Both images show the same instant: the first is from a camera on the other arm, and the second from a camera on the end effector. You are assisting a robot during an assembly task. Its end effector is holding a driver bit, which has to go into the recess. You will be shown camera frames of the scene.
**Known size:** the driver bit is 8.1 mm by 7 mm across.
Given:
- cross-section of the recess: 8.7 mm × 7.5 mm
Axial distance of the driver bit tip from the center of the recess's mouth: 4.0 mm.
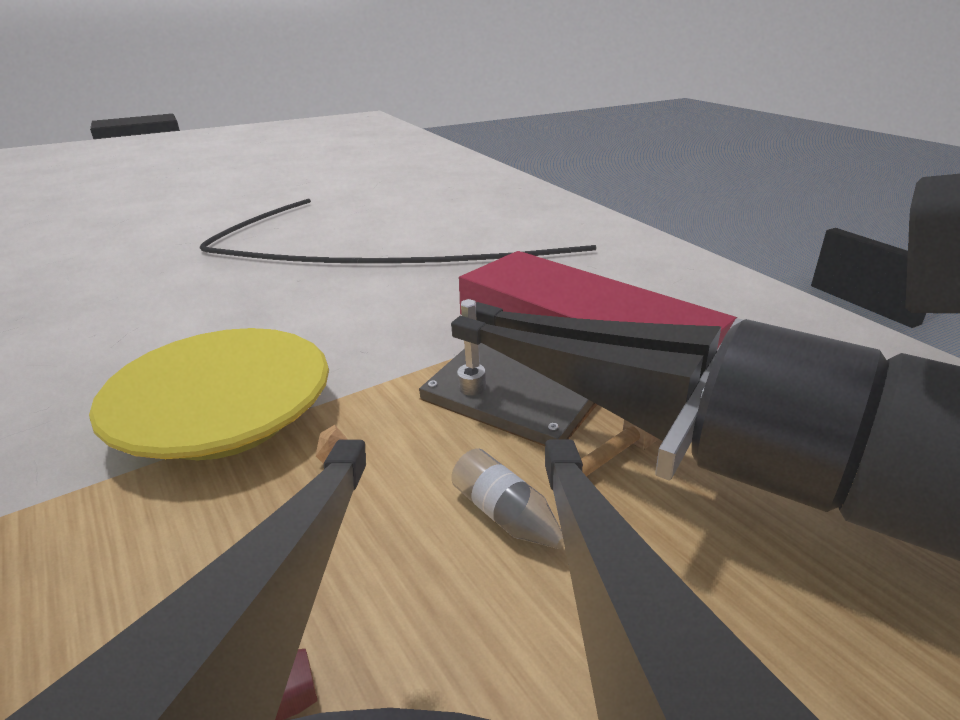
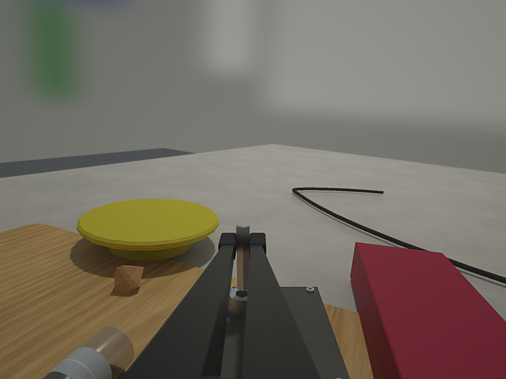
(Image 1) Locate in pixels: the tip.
[473, 364]
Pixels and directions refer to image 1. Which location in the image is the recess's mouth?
[471, 371]
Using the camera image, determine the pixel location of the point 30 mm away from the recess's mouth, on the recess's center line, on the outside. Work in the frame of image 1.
[467, 322]
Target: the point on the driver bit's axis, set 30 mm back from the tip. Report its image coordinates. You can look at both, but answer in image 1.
[469, 315]
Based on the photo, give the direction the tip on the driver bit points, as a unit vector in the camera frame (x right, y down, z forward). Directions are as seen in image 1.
[0.06, 0.82, 0.57]
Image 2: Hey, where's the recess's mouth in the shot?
[242, 293]
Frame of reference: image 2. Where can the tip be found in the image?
[243, 287]
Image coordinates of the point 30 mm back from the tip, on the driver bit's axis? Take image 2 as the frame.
[243, 237]
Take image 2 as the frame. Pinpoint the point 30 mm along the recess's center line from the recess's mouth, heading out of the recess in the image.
[241, 243]
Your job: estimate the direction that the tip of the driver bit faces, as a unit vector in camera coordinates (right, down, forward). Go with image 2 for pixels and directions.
[0.00, 0.97, 0.24]
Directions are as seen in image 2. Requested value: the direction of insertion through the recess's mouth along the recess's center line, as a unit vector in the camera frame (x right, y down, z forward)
[0.00, 0.97, 0.24]
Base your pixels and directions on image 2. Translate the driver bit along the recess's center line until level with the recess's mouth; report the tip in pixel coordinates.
[243, 294]
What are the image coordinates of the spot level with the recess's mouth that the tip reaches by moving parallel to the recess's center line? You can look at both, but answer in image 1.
[473, 371]
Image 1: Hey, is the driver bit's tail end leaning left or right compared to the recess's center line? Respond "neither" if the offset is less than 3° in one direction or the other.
neither
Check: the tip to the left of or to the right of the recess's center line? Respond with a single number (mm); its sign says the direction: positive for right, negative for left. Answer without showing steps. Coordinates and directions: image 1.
1.3
